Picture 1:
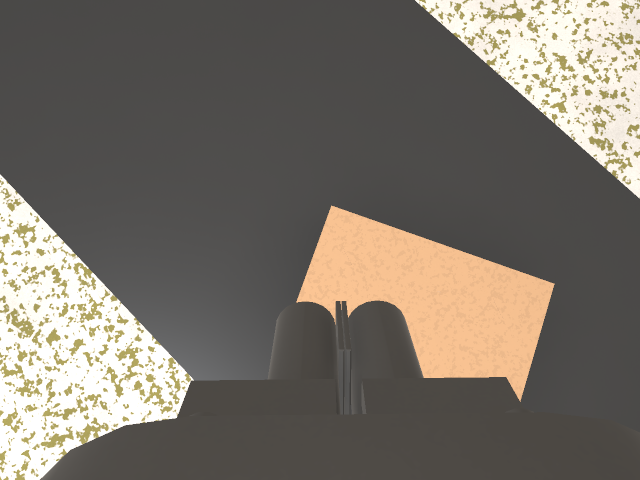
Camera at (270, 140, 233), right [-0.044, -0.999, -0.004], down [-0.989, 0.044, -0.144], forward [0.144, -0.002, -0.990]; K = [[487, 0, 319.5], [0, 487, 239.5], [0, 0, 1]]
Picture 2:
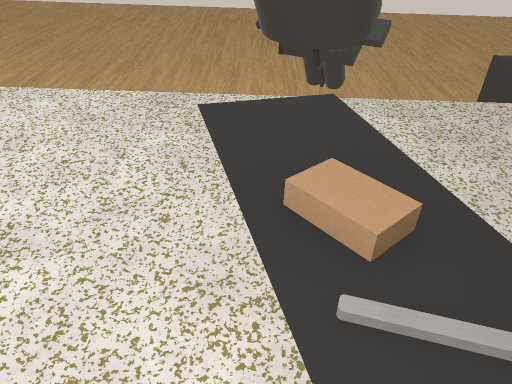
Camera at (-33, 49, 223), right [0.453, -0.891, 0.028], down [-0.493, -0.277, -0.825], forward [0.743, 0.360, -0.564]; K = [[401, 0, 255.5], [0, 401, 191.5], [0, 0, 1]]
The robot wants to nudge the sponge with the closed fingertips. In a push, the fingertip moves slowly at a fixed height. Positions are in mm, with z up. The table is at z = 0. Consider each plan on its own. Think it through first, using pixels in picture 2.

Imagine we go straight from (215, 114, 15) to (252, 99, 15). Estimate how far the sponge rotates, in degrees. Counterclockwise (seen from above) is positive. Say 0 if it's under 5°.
Center of mass: (349, 204)
Path: (315, 230) to (347, 211)
Looking along the push, its line passes 7 mm right of the center of mass.
Pushing on the right turns it counterclockwise.
Answer: 18

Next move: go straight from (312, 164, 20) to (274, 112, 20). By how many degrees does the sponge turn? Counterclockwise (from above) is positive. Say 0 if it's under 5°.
Center of mass: (349, 204)
Path: (302, 158) to (339, 190)
Looking along the push, its line passes 1 mm right of the center of mass.
That leaves almost no lever to turn it.
Answer: 0
